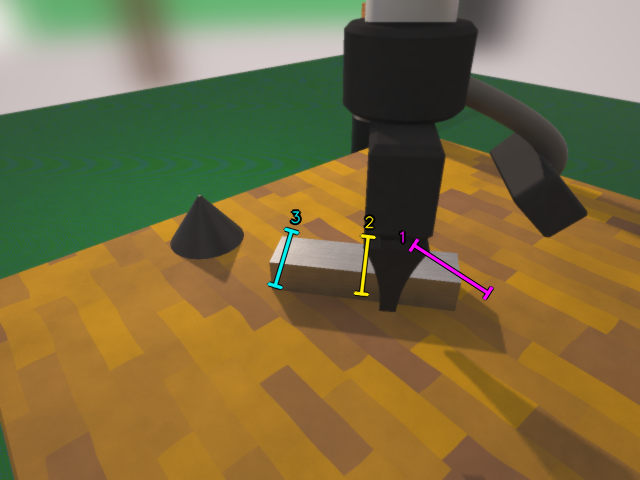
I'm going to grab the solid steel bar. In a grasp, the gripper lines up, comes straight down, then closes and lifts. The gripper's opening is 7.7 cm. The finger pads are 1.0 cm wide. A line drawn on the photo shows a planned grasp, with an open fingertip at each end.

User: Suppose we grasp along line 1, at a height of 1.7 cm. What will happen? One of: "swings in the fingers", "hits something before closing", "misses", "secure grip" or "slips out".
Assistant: slips out
